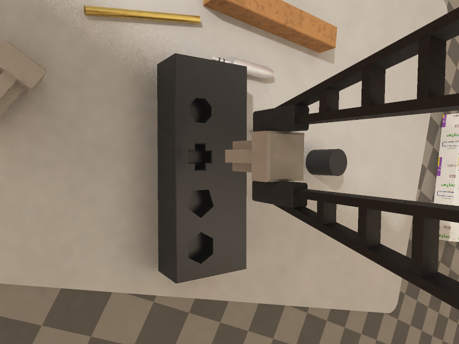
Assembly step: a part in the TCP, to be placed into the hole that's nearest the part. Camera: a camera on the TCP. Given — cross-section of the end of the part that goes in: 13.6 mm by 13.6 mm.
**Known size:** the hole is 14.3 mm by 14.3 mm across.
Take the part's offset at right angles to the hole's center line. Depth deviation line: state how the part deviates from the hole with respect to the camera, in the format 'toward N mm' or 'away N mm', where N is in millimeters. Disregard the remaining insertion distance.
toward 1.0 mm

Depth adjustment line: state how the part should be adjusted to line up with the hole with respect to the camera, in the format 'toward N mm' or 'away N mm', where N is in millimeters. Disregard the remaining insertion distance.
away 1.0 mm

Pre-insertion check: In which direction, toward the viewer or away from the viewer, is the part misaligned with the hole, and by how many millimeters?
Toward the viewer, 1.0 mm
